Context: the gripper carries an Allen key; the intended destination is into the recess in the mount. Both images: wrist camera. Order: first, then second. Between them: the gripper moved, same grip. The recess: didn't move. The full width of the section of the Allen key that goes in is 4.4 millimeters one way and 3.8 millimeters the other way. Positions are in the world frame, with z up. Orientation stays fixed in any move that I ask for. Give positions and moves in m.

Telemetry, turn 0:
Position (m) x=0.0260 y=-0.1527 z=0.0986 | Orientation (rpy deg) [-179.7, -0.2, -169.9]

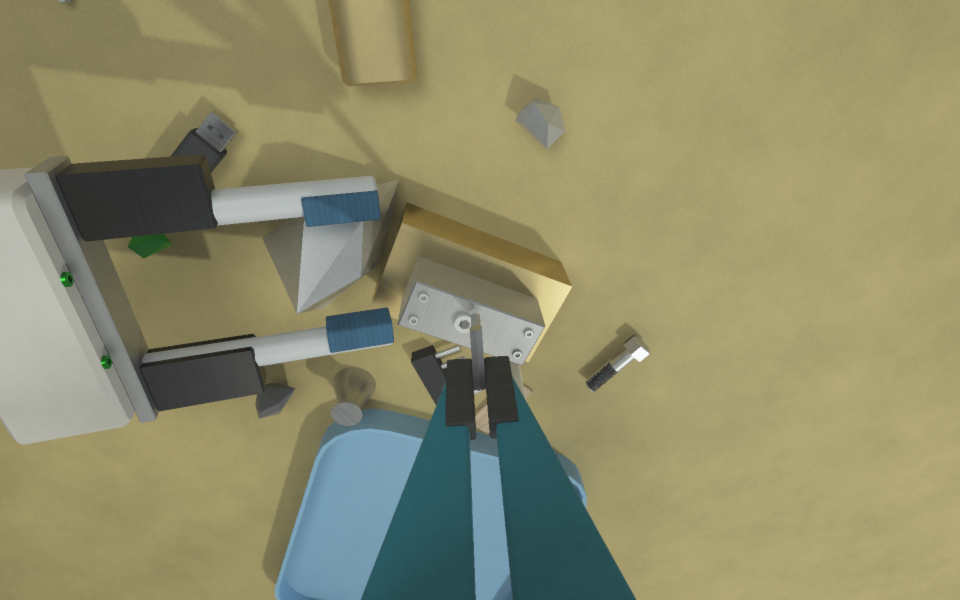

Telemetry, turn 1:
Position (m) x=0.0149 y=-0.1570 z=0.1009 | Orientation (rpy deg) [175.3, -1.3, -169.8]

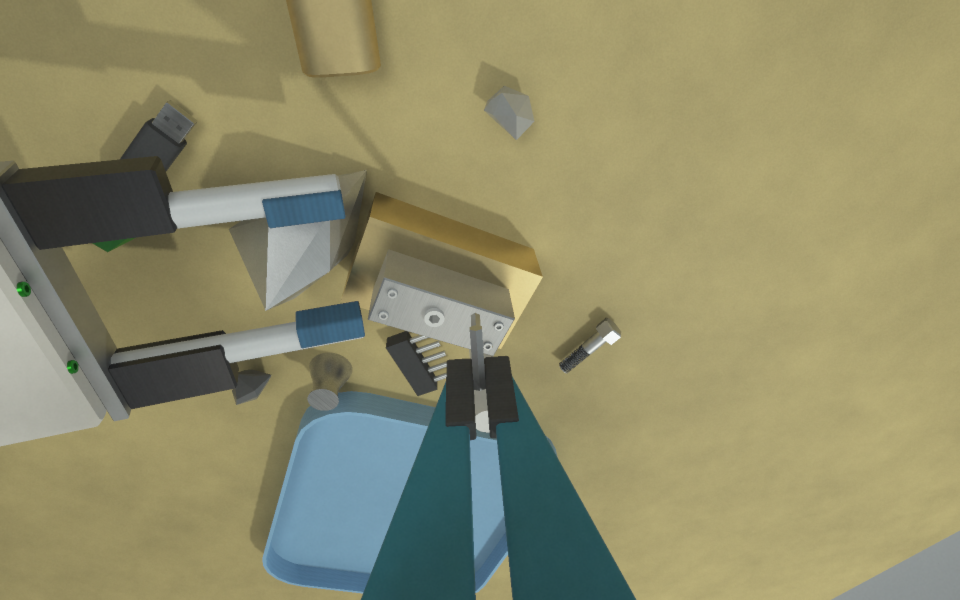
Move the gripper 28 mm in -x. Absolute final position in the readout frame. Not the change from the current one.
x=-0.0131 y=-0.1570 z=0.1009
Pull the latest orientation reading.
[175.3, -1.3, -169.8]
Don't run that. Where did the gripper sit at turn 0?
x=0.0260 y=-0.1527 z=0.0986
